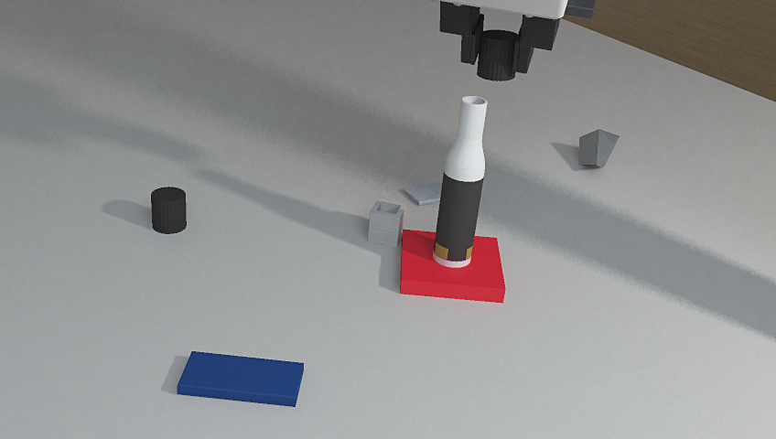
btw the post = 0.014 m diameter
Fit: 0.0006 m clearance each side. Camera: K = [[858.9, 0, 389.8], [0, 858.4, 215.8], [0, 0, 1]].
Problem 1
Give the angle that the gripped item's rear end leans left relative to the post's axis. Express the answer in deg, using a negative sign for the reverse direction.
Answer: 3
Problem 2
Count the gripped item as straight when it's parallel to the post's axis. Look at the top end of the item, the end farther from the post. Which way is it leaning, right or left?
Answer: Left
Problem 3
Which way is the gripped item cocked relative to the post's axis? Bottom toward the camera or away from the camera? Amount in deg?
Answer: 0°
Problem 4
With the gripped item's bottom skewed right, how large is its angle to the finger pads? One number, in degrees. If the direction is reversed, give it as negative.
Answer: 3
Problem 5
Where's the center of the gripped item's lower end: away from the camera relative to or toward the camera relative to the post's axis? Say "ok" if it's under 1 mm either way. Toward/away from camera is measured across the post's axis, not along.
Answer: Away
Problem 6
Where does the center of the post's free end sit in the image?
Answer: [474, 100]
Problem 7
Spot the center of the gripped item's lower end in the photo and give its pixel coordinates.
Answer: [495, 75]
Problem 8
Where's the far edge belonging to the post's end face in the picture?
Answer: [475, 96]
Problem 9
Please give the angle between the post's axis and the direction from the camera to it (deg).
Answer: 70°
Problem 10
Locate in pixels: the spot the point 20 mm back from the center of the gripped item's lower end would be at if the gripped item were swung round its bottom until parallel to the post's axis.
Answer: [501, 38]
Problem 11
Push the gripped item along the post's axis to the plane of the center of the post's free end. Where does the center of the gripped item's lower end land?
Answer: [492, 98]
